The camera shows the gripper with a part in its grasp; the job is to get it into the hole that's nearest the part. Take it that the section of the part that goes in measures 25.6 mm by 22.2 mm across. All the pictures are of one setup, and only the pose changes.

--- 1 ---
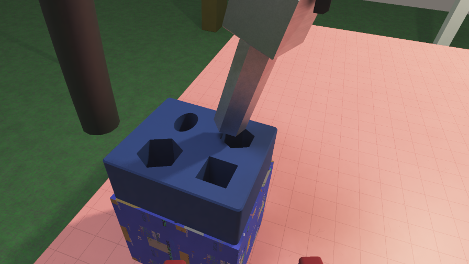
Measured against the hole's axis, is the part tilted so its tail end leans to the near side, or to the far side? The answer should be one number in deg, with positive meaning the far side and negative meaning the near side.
-6

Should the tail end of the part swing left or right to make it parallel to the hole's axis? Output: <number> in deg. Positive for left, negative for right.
13

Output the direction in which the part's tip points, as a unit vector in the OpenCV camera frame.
[-0.27, 0.65, 0.71]

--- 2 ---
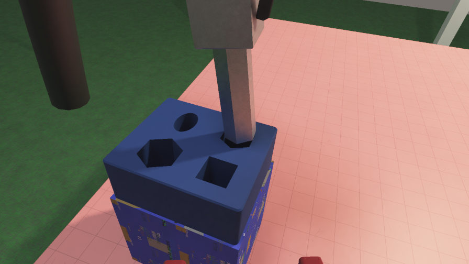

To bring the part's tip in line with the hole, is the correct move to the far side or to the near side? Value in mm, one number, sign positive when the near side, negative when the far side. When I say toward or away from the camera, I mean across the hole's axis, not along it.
0.0

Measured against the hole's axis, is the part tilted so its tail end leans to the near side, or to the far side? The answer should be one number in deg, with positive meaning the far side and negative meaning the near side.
3

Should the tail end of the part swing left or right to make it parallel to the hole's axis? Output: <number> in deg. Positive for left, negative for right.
-9

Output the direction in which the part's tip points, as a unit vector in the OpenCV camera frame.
[0.10, 0.79, 0.60]
